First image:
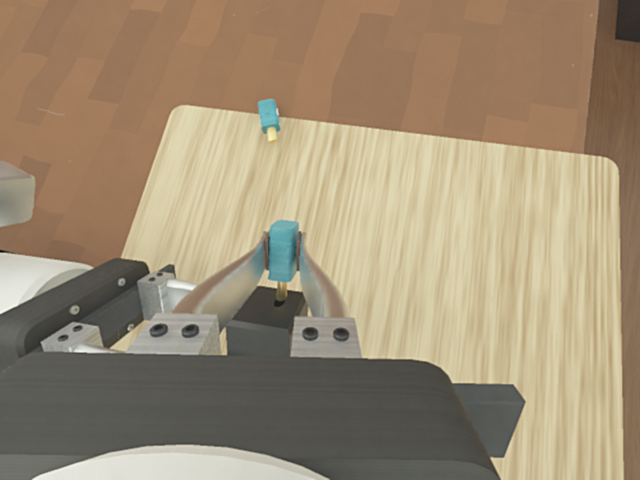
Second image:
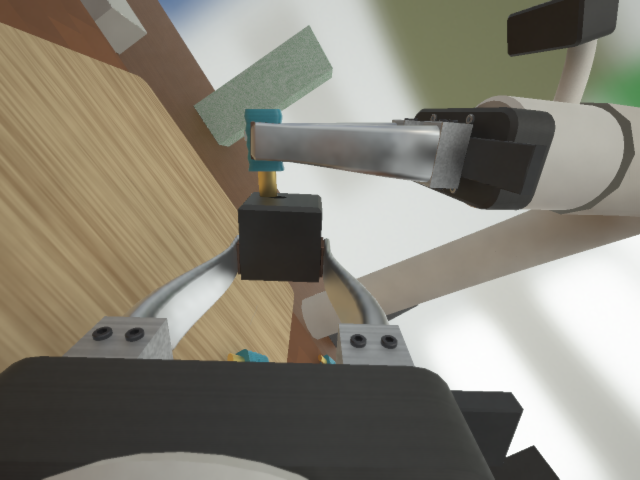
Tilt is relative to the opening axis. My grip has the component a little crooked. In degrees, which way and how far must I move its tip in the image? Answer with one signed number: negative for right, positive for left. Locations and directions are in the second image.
3°
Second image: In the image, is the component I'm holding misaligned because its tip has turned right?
Yes
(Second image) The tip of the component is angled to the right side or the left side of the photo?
It is angled to the right side.
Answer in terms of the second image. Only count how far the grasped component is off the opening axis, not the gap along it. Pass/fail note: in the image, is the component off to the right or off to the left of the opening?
Off to the left
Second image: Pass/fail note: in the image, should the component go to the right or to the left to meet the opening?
To the right
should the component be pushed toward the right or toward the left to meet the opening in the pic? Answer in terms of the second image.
toward the right
